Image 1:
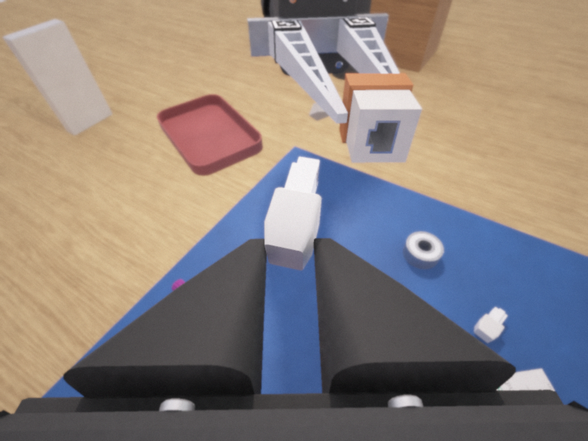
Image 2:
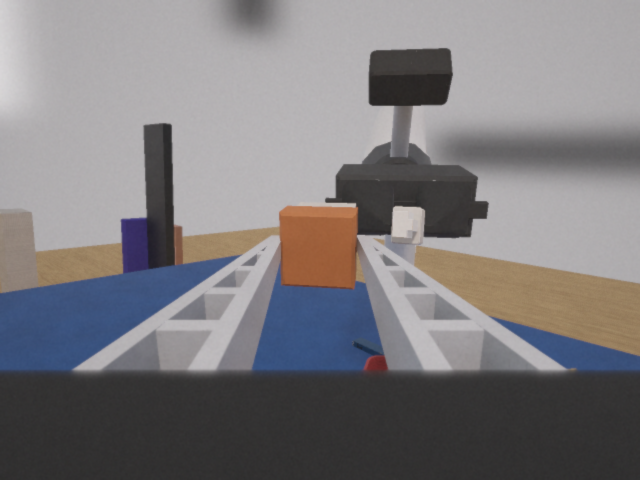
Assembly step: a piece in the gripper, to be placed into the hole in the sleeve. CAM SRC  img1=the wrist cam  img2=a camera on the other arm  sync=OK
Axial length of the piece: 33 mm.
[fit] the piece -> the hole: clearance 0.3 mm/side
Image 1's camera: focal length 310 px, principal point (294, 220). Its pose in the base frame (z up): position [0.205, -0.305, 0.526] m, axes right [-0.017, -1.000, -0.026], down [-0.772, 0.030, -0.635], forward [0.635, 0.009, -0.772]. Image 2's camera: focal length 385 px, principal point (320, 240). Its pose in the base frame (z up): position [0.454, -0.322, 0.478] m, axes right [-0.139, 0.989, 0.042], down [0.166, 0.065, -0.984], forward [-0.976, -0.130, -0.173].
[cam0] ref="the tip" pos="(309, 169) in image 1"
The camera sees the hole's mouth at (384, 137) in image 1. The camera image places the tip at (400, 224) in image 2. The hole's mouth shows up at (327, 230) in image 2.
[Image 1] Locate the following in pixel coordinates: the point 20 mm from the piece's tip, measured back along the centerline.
(295, 220)

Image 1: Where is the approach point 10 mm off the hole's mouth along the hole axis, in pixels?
(390, 152)

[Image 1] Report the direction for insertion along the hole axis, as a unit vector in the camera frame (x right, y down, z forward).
[-0.01, -0.71, 0.70]

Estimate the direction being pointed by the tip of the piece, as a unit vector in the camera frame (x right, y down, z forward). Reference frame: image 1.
[0.23, -0.84, 0.49]

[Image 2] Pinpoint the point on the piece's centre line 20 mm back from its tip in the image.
(407, 225)

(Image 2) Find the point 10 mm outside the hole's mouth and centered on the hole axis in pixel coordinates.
(330, 225)

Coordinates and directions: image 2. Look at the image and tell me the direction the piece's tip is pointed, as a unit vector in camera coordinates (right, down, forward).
[-0.38, 0.00, -0.93]

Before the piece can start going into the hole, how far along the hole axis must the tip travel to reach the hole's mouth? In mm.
19.1 mm

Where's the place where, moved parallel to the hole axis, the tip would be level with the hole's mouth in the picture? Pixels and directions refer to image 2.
(402, 234)

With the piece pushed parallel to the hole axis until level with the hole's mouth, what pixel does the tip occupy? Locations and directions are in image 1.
(306, 139)

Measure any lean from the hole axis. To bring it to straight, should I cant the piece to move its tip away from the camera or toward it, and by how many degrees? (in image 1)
Tip away from the camera, 9°

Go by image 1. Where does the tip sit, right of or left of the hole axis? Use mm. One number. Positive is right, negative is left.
-28.0

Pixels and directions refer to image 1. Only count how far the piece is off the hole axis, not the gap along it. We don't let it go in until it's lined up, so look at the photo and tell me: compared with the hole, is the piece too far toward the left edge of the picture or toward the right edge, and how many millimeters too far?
Toward the left edge, 28.0 mm
